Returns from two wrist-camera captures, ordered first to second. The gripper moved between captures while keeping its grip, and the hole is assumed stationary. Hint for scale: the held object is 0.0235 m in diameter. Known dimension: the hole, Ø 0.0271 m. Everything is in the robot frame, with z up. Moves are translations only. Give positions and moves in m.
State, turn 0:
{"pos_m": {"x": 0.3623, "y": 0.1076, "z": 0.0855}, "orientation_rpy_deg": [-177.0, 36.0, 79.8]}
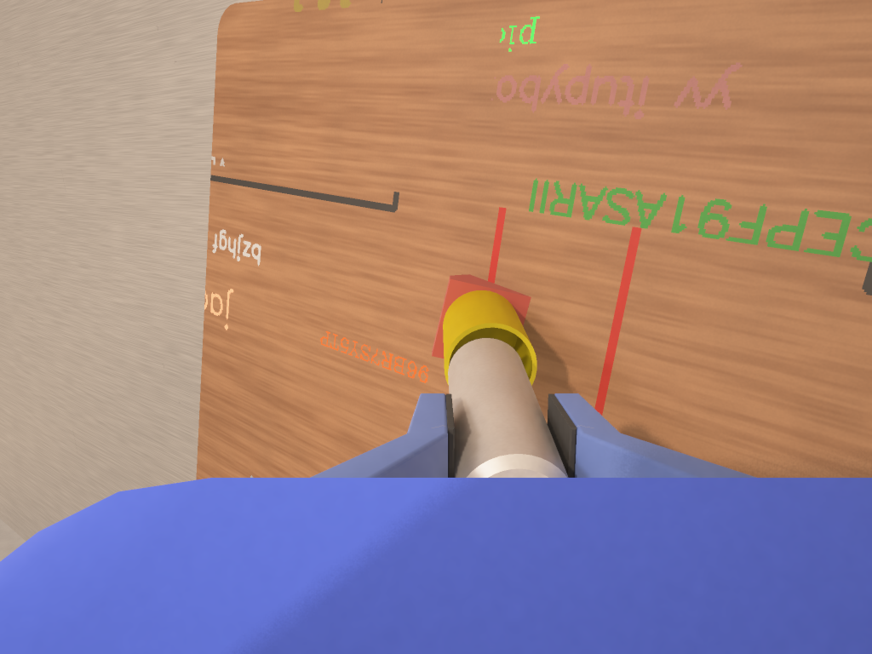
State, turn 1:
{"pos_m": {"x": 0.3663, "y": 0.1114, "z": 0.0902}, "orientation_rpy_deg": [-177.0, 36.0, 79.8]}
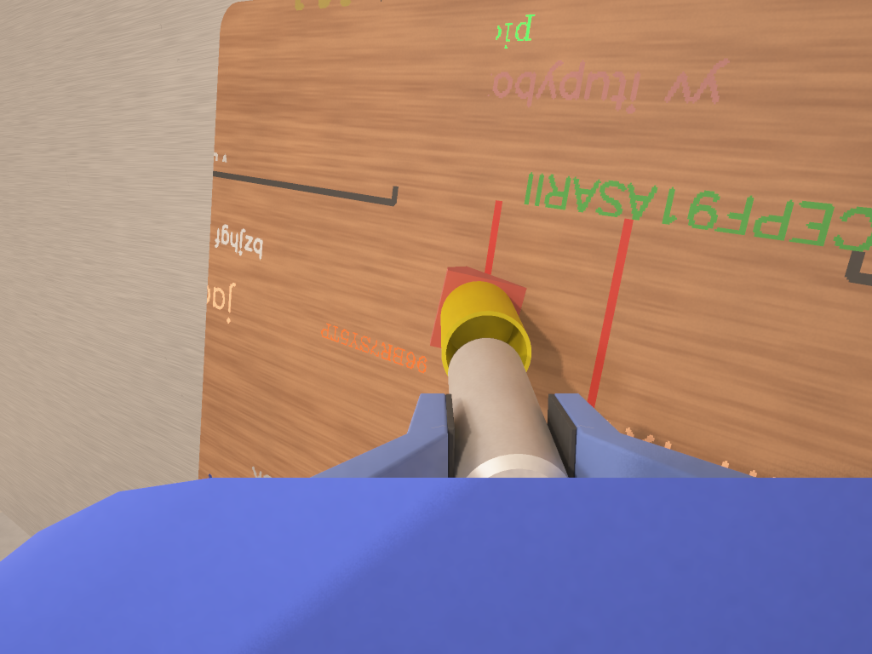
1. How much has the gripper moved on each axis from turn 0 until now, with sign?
{"x": 0.0040, "y": 0.0038, "z": 0.0047}

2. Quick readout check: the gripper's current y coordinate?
0.1114
